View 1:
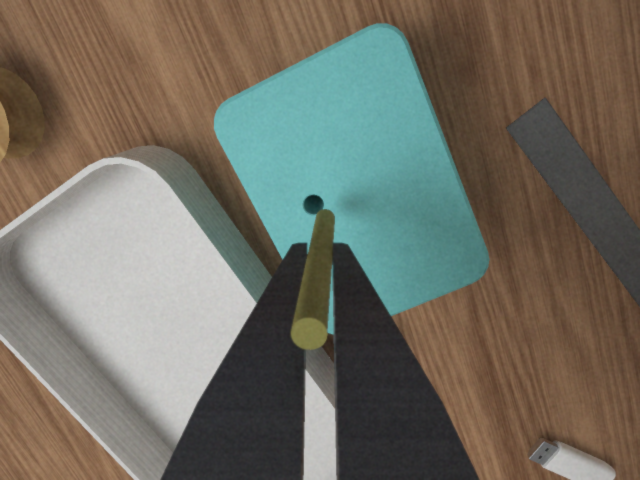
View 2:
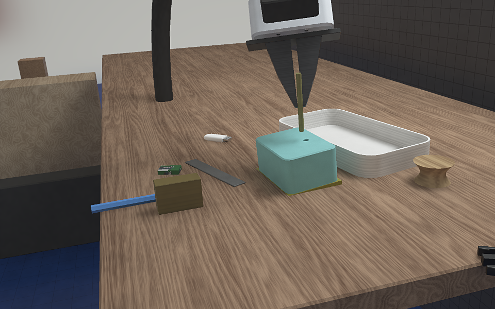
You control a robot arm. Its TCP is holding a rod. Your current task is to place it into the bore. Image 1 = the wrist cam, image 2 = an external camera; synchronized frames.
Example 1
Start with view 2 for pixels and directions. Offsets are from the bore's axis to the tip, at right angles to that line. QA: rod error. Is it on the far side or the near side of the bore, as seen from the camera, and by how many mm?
Far side, 1.5 mm

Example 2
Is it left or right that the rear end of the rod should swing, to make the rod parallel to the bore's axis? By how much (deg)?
2 deg left

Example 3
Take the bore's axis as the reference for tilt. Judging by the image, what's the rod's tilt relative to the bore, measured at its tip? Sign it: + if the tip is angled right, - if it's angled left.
-2°
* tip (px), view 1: (325, 218)
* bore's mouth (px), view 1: (313, 204)
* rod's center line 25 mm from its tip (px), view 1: (321, 243)
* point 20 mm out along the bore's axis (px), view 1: (311, 221)
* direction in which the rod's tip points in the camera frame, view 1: [0.05, -0.33, 0.94]
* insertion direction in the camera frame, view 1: [0.02, -0.33, 0.95]
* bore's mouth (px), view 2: (305, 140)
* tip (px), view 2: (301, 130)
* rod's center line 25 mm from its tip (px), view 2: (300, 111)
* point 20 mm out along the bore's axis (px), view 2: (304, 124)
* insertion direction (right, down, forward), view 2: [0.12, 0.92, 0.36]
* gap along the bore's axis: 11.8 mm
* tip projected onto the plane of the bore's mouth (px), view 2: (302, 139)
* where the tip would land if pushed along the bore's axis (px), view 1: (325, 209)

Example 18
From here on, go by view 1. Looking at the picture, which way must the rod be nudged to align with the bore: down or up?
Up
